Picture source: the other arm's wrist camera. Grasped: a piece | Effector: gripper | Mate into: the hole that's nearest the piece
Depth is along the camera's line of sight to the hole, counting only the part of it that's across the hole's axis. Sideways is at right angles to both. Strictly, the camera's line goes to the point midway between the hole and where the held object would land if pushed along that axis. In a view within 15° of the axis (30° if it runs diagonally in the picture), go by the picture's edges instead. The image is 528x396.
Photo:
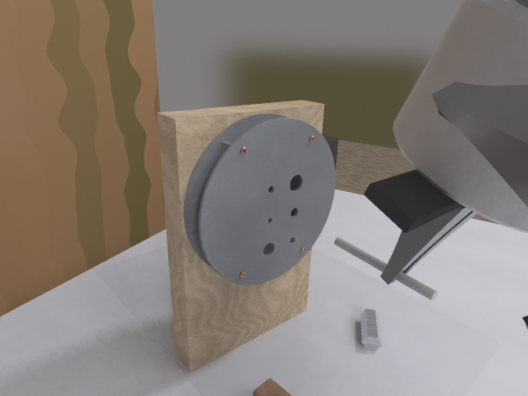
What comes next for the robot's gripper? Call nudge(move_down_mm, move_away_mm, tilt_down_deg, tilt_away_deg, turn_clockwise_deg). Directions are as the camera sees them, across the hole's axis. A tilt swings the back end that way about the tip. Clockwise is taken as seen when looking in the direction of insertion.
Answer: nudge(-4.1, -2.5, -2, -1, 0)
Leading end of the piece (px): x=337, y=241
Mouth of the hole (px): x=294, y=212
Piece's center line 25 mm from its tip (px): x=368, y=259
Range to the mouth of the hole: 27.2 cm
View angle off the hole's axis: 49°
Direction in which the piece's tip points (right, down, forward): [-0.61, -0.34, 0.71]
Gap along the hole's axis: 40.7 mm
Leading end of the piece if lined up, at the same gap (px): x=338, y=234
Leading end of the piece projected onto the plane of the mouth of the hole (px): x=293, y=218
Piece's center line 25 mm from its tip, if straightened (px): x=369, y=257
